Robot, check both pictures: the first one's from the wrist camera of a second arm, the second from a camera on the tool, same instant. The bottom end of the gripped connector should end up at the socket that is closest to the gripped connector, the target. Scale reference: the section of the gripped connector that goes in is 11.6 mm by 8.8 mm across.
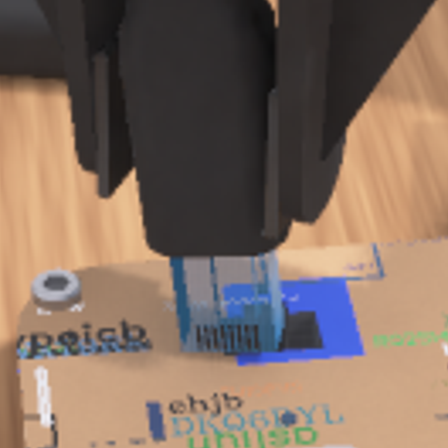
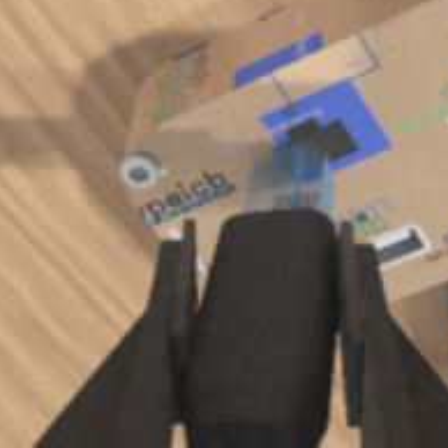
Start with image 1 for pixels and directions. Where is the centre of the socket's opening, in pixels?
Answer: [270, 333]

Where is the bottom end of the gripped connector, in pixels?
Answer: [233, 338]

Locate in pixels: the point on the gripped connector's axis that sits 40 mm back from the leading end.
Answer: [196, 33]

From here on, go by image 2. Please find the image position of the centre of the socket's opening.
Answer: [315, 149]

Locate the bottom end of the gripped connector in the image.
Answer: [294, 174]

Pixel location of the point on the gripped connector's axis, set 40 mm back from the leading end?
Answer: [253, 400]

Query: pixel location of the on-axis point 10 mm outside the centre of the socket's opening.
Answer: [319, 197]

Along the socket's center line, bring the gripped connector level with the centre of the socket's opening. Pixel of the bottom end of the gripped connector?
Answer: [294, 169]

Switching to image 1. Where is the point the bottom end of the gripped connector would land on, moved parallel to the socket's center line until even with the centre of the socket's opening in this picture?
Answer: [233, 345]

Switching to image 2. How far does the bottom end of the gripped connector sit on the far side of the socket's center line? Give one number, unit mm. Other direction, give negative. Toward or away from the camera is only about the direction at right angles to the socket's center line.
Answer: 4

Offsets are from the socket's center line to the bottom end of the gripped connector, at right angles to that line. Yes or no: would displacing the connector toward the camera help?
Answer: Yes

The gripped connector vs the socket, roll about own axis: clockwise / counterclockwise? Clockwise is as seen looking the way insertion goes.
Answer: clockwise

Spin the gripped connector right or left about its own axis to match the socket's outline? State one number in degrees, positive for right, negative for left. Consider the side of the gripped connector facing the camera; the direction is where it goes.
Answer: -15

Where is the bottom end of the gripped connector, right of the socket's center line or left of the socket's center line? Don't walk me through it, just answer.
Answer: left

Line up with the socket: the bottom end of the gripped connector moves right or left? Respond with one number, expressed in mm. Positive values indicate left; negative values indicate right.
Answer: -4

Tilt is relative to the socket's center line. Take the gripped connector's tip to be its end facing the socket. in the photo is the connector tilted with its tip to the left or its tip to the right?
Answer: right

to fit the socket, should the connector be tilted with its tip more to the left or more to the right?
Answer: left

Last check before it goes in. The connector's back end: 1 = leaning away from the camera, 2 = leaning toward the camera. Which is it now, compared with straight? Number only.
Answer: 2

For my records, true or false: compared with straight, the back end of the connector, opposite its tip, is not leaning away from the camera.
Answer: True
